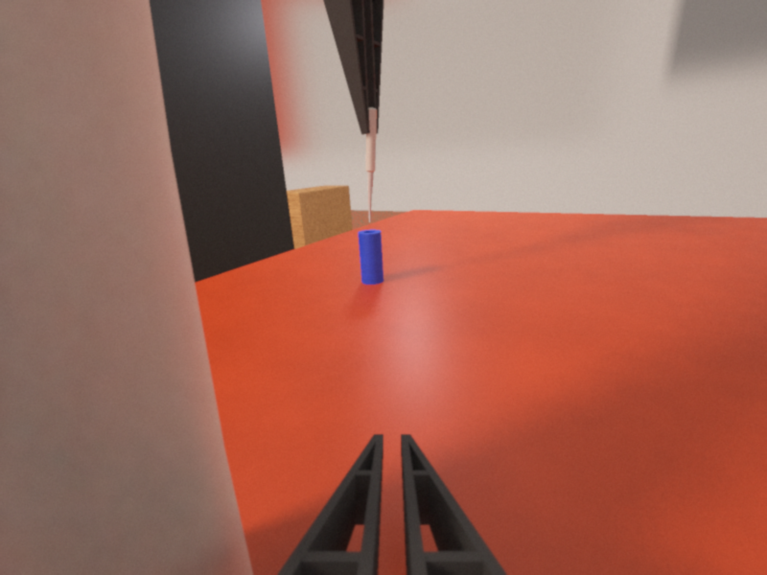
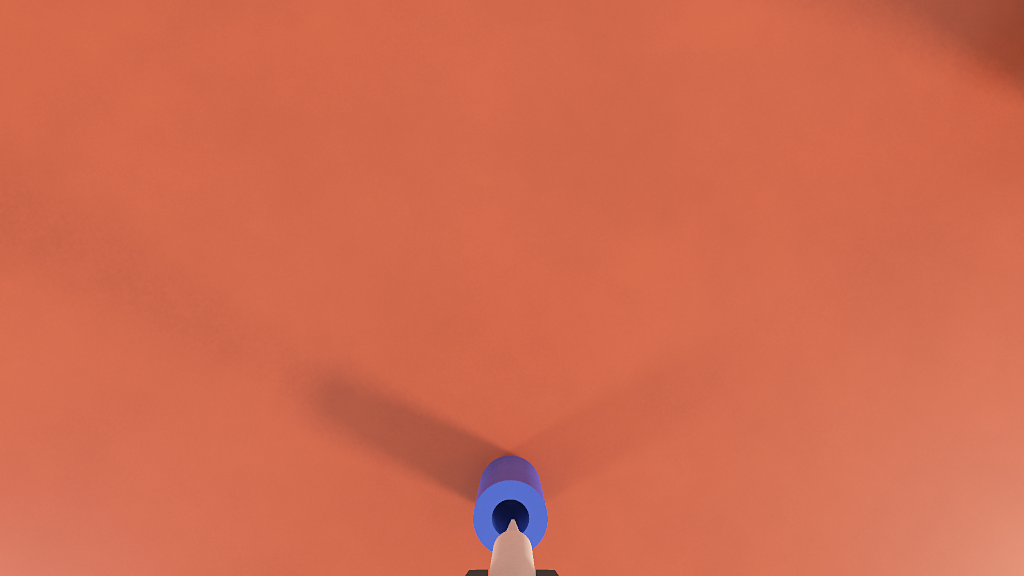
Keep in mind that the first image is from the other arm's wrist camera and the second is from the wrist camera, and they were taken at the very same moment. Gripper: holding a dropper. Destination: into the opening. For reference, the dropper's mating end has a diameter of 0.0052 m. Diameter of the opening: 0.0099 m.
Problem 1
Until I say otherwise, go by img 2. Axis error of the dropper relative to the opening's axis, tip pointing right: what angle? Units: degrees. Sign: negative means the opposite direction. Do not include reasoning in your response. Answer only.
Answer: 0
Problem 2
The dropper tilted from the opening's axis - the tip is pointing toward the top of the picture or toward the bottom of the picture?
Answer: down
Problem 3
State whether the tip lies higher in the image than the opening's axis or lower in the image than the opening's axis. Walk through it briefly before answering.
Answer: Tip at (512, 521), opening at (510, 518)
Gap along the axis ≈ 8.5 mm
Pushed straight in, it lands at (512, 513)
Its miss has a component of 4.8 px toward the top of the picture
Scale that way ≈ 3.87 px/mm
Offset = 4.8 / 3.87 = 1.2 mm
Final answer: higher
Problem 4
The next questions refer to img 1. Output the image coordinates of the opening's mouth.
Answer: (369, 231)
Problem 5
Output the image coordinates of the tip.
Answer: (369, 222)
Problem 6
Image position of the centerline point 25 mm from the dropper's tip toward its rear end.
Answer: (370, 191)
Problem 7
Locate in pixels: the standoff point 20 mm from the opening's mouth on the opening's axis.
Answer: (367, 208)
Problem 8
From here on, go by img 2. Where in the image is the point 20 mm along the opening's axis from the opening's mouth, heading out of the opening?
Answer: (510, 538)
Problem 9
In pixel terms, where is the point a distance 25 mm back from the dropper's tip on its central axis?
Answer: (512, 537)
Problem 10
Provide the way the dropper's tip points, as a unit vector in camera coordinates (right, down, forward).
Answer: [0.00, 0.18, 0.98]
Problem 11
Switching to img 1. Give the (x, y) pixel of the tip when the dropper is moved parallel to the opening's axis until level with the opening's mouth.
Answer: (370, 232)
